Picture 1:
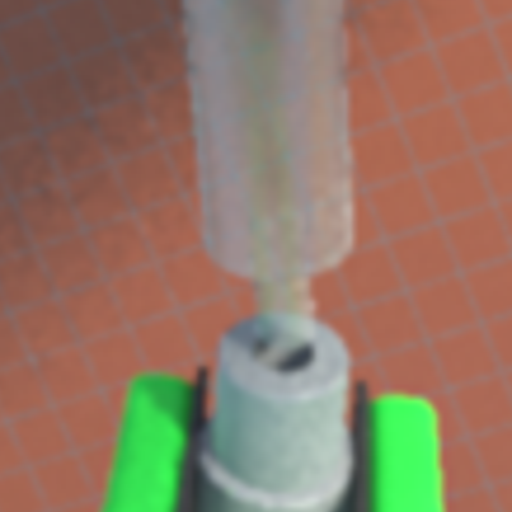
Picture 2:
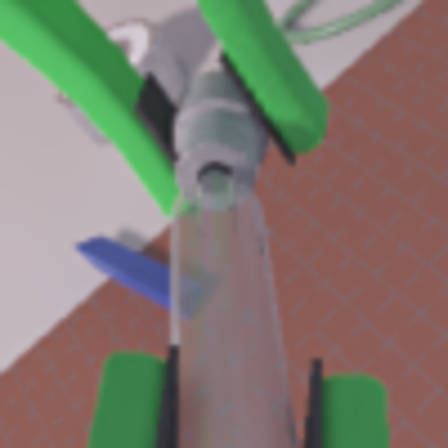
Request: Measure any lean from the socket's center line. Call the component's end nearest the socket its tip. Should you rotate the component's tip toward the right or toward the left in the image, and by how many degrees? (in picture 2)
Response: Toward the right, 6°
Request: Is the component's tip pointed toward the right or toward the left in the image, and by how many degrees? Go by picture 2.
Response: Toward the left, 6°
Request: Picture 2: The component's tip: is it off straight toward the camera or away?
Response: Away, by 3°.
